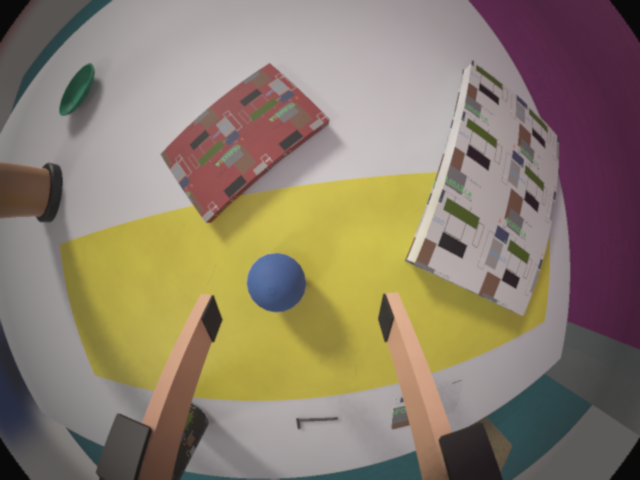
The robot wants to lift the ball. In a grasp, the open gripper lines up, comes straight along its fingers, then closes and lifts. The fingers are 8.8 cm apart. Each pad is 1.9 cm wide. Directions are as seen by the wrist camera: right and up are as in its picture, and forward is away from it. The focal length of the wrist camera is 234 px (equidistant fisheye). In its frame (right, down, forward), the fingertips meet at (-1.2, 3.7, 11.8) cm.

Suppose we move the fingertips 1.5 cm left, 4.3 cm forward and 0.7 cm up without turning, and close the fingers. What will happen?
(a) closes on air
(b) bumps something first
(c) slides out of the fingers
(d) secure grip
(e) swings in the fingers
d
